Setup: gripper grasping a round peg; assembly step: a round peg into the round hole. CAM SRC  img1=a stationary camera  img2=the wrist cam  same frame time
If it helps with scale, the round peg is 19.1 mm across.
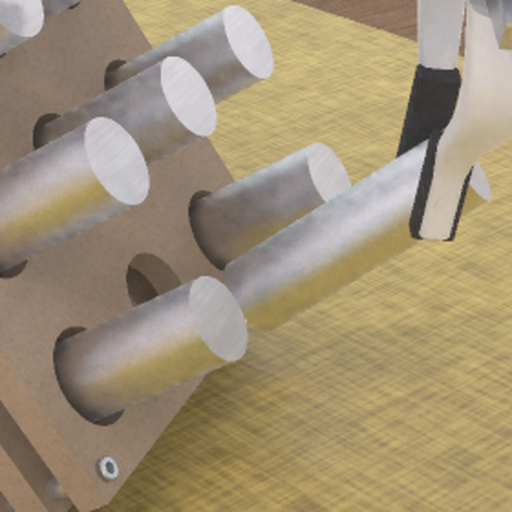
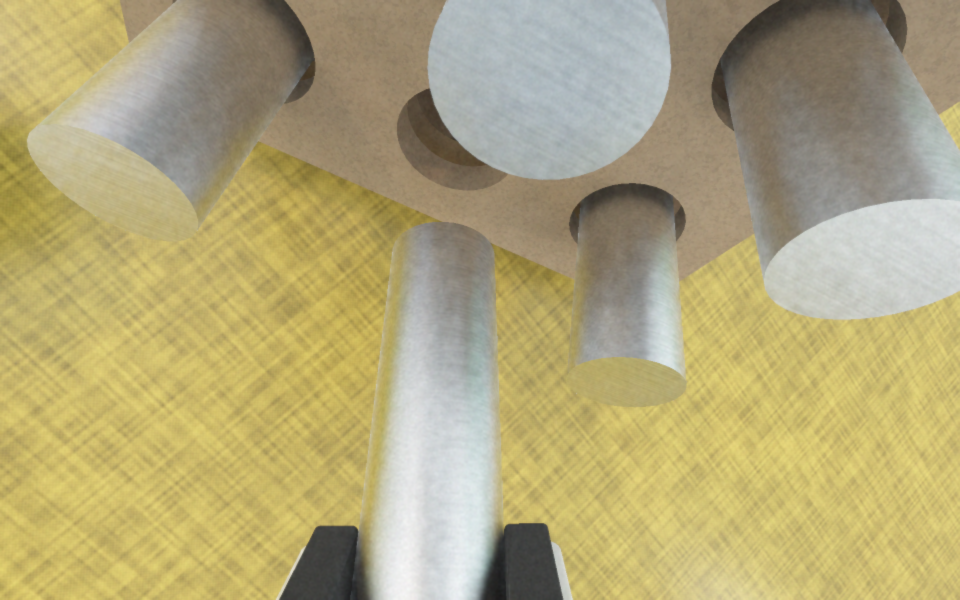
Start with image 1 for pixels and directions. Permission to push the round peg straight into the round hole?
No. Tilt the round peg's back end 7 degrees down in the image and 8 degrees towards the camera, pivoting on its tip. Shift the round peg 9 mm up in the image and 8 mm towards the camera. Then slide it straight in.
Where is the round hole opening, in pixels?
(159, 298)
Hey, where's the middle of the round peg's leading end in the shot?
(249, 297)
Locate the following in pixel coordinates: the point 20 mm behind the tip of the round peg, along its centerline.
(316, 256)
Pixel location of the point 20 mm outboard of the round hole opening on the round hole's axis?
(224, 267)
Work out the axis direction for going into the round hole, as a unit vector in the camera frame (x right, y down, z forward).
[-0.83, 0.33, 0.45]
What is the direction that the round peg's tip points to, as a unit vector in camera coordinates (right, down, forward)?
[-0.82, 0.47, 0.32]
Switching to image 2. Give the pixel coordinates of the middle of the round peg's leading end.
(443, 256)
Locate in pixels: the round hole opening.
(457, 143)
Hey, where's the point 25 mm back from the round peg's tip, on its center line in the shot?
(438, 379)
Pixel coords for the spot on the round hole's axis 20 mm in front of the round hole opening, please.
(432, 220)
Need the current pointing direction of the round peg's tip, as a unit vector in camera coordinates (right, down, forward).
[-0.01, -0.83, 0.56]
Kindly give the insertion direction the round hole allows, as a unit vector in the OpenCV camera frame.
[0.17, -0.82, 0.55]
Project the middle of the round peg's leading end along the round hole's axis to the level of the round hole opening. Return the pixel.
(462, 190)
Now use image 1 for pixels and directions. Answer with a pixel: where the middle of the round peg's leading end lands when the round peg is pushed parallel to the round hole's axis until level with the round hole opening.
(191, 323)
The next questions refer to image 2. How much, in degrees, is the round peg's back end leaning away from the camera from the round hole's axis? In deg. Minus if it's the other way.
-3
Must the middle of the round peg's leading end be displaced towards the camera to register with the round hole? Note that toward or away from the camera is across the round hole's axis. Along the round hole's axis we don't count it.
yes
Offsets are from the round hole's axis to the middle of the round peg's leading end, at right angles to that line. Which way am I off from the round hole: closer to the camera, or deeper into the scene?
Deeper into the scene.
